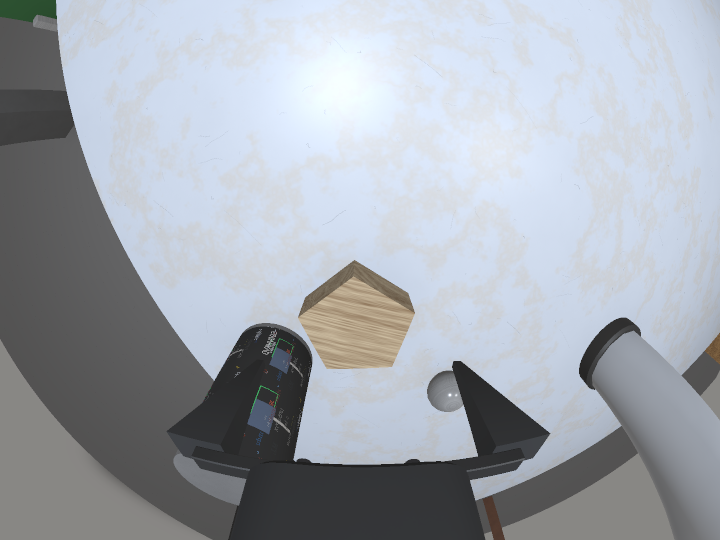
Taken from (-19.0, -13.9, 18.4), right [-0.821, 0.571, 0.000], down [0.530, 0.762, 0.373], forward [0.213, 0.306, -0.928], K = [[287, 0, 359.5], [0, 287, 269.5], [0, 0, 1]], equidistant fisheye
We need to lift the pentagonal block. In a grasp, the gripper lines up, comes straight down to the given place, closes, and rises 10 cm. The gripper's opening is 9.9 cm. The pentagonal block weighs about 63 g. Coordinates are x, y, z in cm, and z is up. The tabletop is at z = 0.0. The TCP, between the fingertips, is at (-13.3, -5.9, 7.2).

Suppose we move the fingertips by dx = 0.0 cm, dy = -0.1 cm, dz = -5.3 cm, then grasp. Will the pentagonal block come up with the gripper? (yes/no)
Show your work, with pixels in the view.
Open fingertips: (284, 311) and (430, 311)
Their height above the table: 1.8 cm
Way in: clear.
The fingers overlap it by 1.0 cm from their tips.
Width at the pads: 7.3 cm
Once gripped, the pads press on it about 10° from head-on.
Weight: about 63 g
Center of mass: (357, 320), 0.9 cm horizontally from the middle of where it's gripped
The pads can hold that.
Answer: yes
